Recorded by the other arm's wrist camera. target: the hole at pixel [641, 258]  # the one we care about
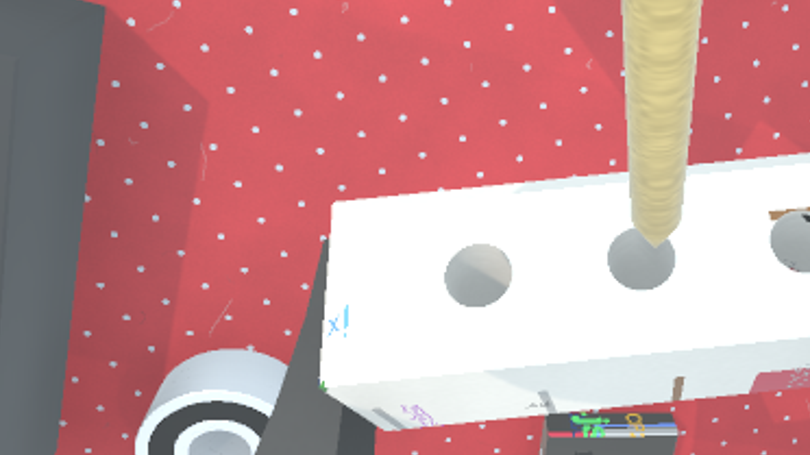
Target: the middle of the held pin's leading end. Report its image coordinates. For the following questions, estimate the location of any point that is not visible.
(655, 244)
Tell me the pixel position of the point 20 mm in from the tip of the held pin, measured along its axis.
(659, 66)
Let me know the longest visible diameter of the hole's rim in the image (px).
69 px
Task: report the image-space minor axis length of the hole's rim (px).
64 px
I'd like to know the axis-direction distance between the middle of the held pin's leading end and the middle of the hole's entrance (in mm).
15.8 mm
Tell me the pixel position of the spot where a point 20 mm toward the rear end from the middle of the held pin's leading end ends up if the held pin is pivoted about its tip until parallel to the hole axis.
(660, 66)
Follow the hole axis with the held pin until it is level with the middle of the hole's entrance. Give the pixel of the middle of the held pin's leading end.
(653, 318)
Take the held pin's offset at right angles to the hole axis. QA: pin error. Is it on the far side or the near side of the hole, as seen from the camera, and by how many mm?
Near side, 5.3 mm
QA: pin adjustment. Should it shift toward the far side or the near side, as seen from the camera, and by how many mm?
Far side, 5.3 mm
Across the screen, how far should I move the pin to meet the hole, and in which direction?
1.0 mm to the left
